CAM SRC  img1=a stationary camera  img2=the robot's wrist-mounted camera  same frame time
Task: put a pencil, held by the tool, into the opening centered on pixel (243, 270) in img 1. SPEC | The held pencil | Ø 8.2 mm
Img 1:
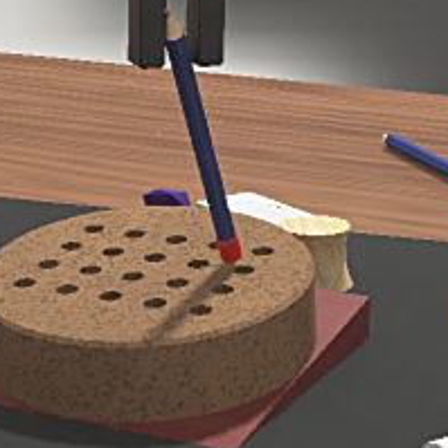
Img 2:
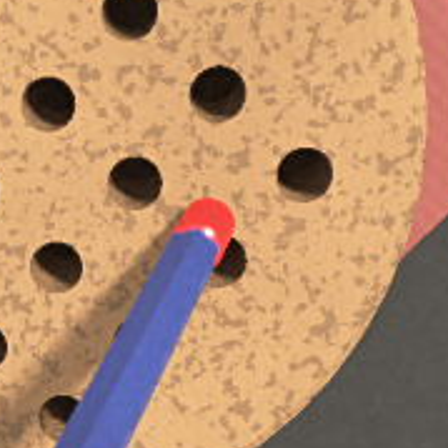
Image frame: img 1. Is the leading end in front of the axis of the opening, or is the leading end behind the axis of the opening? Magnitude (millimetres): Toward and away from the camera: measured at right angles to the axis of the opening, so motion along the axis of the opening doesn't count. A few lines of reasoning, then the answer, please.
Img 1: leading end at [232, 257], opening at [243, 270]
Img 2: leading end at [210, 219], opening at [219, 261]
Let g be the gap along the axis, d the offset away from img 1's camera, and s the offset to the right in img 1
s ≈ -3.8 mm
In img 1 it looks 4.9 mm out along the axis: 0.91 g + 0.41 d = 4.9
In img 2 it looks -6.6 mm out along the axis: 0.22 g - 0.86 d + 0.46 s = -6.6
Solving: g = 2.5 mm, d = 6.3 mm
Answer: Behind, 6.3 mm
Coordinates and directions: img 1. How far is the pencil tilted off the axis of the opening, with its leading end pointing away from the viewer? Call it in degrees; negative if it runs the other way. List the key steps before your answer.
If it were straight, the pencil would be seen about 66° from end-on
It's seen about 49° from end-on
Its rear end leans 66 - 49 = 17° toward the viewer, so its leading end points away from the viewer
Answer: 17
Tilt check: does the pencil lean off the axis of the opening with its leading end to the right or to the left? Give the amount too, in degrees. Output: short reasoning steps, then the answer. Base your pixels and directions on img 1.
Leading end at [232, 257]
50 mm back along its center line: [205, 155]
If it were straight, that would be at [226, 132]
The difference has a component of 21.5 px to the left
At about 2.8 px/mm, that's 21.5 / 2.8 = 7.7 mm
Its rear end leans asin(7.7 / 50) = 9° that way, so its leading end points to the right
Answer: Right, 9°
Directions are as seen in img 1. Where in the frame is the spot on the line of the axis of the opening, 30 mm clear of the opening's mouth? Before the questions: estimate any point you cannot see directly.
[239, 195]
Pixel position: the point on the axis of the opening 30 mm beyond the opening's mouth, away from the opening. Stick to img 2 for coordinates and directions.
[227, 309]
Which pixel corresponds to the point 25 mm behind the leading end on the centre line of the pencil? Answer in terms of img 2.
[171, 294]
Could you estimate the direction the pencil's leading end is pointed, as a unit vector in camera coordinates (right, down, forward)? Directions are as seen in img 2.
[0.37, -0.53, 0.76]
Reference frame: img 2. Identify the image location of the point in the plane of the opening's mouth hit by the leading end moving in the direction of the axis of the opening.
[209, 216]
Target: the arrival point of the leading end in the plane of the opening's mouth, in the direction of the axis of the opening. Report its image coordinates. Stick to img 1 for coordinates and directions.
[232, 263]
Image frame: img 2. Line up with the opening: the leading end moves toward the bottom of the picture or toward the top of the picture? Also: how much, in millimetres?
Down, 7.1 mm
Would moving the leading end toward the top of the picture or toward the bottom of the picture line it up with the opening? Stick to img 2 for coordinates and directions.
Down
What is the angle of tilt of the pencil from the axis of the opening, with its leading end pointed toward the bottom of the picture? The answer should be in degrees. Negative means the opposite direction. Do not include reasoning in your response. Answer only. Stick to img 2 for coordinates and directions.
-14
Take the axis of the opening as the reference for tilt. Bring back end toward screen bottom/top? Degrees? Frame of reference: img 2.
Toward screen top, 14°
